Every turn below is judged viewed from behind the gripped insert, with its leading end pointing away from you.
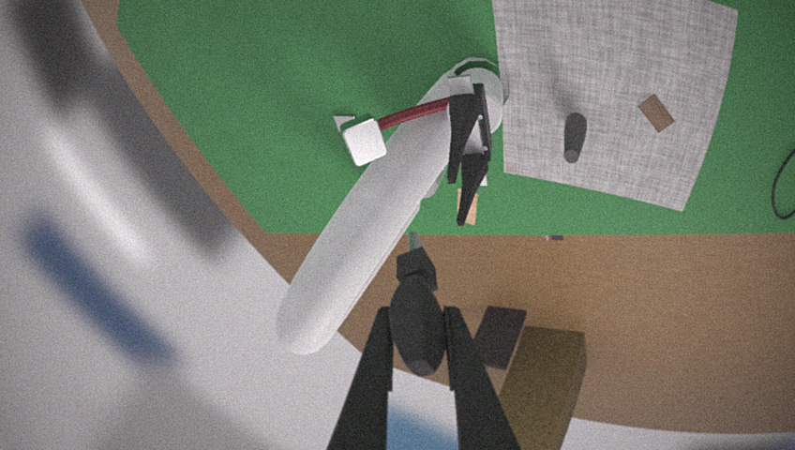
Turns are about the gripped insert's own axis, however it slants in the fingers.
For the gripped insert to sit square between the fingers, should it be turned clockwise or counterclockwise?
clockwise
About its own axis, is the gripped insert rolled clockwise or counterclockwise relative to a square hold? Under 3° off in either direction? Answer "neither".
counterclockwise
